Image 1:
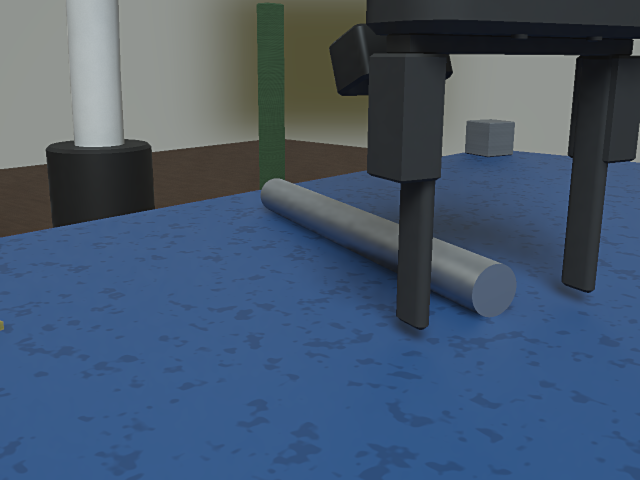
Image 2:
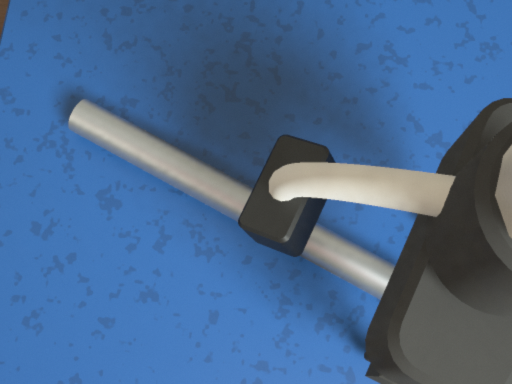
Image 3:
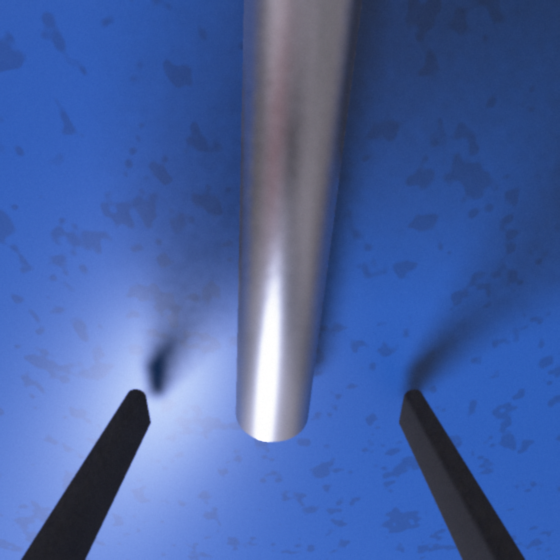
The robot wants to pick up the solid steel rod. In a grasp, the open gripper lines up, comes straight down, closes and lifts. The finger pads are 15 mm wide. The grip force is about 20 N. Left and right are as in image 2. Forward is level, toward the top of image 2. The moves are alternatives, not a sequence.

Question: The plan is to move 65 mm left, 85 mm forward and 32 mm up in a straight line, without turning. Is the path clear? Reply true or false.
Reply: true

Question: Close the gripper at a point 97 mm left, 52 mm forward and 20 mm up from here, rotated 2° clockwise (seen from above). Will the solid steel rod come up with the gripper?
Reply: No

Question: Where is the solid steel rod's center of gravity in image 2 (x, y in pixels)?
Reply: (235, 199)

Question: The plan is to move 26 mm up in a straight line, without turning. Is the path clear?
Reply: Yes.

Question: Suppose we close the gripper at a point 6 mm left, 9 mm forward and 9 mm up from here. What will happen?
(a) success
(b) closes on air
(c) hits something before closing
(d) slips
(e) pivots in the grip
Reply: d

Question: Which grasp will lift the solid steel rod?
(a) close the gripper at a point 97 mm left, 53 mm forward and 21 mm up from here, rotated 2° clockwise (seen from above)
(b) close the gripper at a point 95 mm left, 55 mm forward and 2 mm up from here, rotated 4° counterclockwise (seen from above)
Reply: (b)
